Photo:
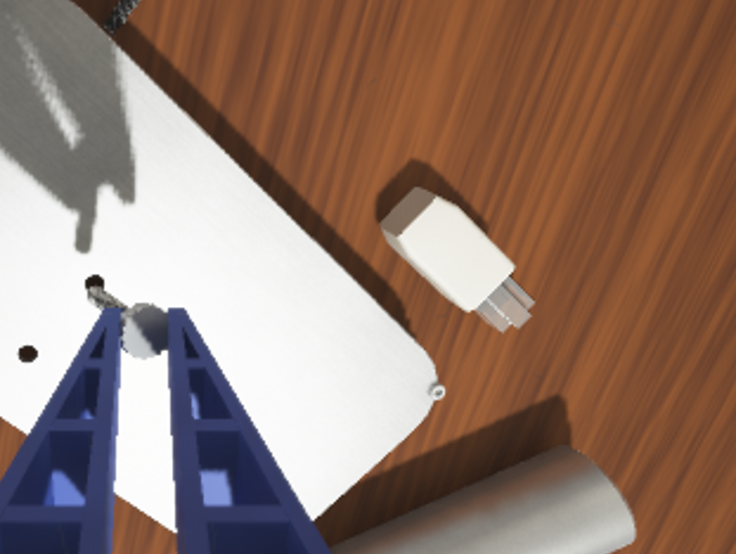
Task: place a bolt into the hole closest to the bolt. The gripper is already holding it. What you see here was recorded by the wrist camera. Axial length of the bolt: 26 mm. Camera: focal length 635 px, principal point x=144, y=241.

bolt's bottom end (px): x=94, y=294
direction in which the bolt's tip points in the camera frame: [-0.42, -0.18, 0.89]
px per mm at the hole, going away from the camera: 4.2
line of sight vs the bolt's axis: 25.8°
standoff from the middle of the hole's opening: 10.1 mm
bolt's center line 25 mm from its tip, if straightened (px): x=105, y=355
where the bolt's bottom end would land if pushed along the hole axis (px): x=91, y=275
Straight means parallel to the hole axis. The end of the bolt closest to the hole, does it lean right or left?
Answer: It leans left.
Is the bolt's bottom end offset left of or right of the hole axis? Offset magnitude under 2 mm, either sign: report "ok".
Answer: ok
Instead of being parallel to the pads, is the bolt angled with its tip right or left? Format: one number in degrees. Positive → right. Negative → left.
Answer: -25.1
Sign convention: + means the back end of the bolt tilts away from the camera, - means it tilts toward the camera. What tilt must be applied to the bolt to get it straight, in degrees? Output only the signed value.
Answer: +5.2
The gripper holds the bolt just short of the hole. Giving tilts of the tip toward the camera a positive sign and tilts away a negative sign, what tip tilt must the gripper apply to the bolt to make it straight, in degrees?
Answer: +5.2°
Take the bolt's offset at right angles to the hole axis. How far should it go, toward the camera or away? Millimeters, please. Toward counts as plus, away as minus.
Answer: -2.1 mm
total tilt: 18.2°
